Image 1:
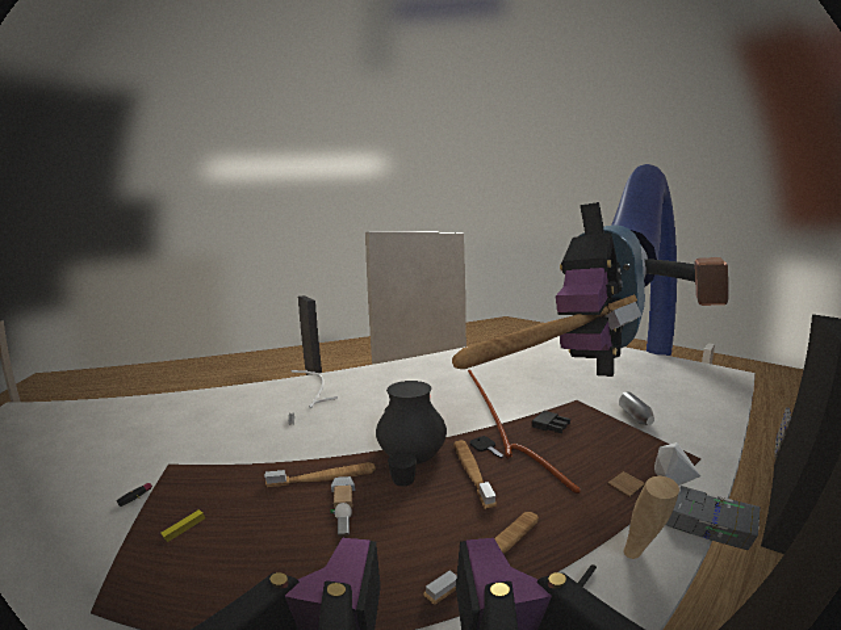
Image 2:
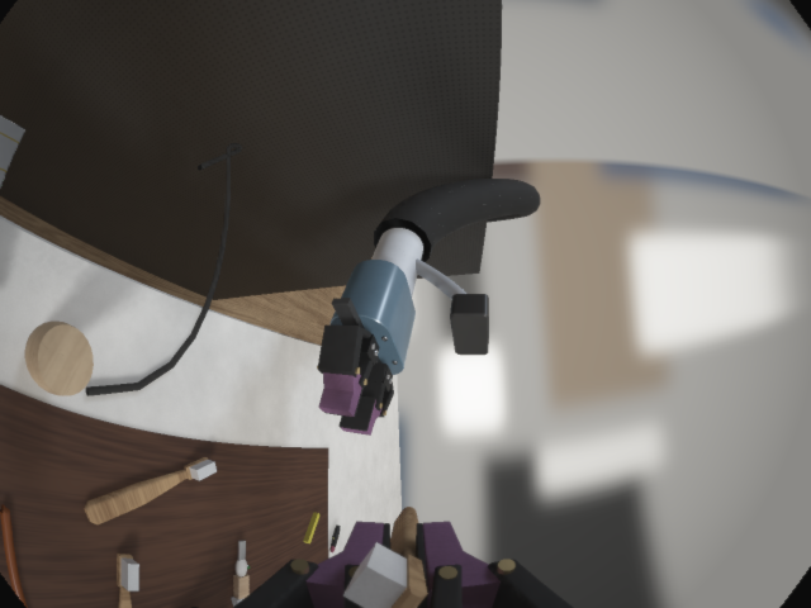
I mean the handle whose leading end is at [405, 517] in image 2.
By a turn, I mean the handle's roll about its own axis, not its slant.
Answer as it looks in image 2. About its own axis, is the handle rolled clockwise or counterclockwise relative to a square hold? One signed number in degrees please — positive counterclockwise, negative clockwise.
-32
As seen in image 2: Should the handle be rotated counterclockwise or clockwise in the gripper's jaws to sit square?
counterclockwise
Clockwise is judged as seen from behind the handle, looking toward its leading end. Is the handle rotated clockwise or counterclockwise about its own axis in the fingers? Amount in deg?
32° clockwise
